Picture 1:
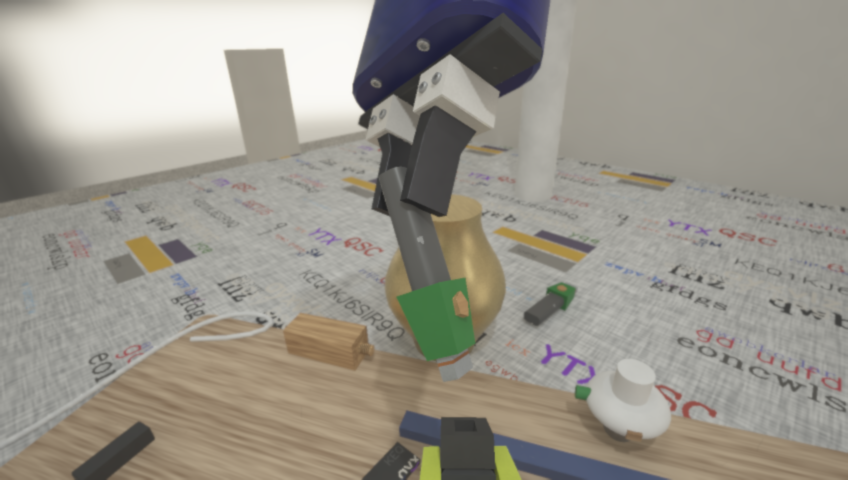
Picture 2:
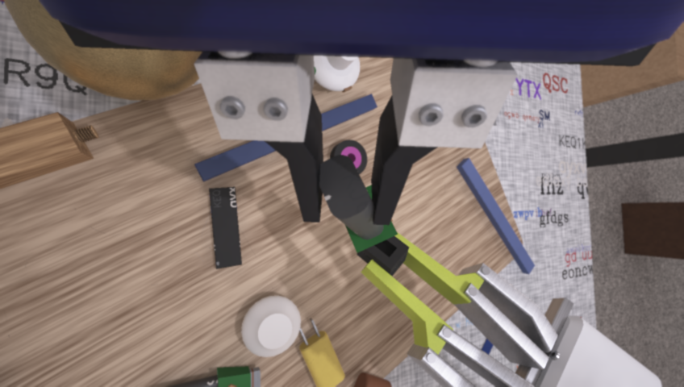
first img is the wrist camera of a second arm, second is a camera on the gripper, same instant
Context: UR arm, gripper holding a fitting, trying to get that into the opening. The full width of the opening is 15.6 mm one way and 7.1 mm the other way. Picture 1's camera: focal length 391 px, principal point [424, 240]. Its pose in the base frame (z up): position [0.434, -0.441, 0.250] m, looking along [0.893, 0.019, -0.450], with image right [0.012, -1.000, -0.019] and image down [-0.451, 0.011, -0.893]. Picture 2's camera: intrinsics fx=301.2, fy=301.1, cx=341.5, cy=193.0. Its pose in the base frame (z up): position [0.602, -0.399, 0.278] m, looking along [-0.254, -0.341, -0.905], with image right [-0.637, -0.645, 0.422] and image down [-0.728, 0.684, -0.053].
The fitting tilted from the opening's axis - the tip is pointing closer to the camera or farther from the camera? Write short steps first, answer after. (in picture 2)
Tip at [374, 229]
50 mm back along its center line: [358, 208]
If it were straight, that would be at [376, 176]
The difference has a component of 30.7 px closer to the camera
At about 2.34 px/mm, that's 30.7 / 2.34 = 13.1 mm
Its tail end leans asin(13.1 / 50) = 15° that way, so its tip points farther from the camera
Final answer: farther

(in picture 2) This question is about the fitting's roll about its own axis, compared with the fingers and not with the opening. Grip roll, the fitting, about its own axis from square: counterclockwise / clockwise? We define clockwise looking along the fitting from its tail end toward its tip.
counterclockwise

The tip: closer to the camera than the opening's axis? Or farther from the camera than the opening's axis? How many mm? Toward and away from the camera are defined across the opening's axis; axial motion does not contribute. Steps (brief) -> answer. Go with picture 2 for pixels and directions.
Picture 2: tip at [374, 229], opening at [382, 243]
Picture 1: tip at [458, 374], opening at [465, 425]
Let g be the gap along the axis, d the offset away from picture 2's camera, and s the offset to the right in picture 2
s ≈ -4.7 mm
In picture 2 it looks 6.8 mm out along the axis: 0.36 g + 0.93 d + 0.04 s = 6.8
In picture 1 it looks 16.5 mm out along the axis: 0.98 g + 0.13 d - 0.18 s = 16.5
Solving: g = 15.8 mm, d = 1.4 mm
Final answer: 1.4 mm farther

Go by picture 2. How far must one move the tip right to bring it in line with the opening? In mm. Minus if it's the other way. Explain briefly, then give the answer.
Tip at [374, 229], opening at [382, 243]
Gap along the axis ≈ 15.9 mm
Pushed straight in, it lands at [373, 240]
Its miss has a component of 8.4 px left
Scale that way ≈ 1.8 px/mm
Offset = 8.4 / 1.8 = 4.7 mm
Final answer: 4.7

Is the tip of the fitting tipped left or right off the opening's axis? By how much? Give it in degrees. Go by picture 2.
6 degrees right

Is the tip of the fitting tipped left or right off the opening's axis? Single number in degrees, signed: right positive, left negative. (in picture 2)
6

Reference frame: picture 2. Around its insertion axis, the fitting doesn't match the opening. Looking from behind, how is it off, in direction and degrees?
Clockwise by 27°

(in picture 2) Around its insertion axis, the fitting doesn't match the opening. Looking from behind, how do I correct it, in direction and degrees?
Counter-clockwise by 27°
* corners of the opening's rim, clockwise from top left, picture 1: [454, 420], [473, 420], [477, 431], [455, 431]
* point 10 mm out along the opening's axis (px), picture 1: [464, 394]
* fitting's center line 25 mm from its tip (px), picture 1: [438, 307]
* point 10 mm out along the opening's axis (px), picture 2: [382, 237]
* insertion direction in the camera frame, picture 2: [0.08, 0.50, 0.86]
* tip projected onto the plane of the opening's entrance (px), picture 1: [460, 422]

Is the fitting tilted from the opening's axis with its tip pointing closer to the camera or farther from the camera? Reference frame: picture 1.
farther

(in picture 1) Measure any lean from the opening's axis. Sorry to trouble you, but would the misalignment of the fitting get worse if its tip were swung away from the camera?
Yes

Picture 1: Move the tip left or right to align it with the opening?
right

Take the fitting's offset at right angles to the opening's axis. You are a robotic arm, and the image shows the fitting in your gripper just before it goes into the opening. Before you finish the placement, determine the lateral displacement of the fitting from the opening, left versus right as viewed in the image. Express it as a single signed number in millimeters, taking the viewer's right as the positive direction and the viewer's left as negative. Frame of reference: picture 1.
-1.7 mm
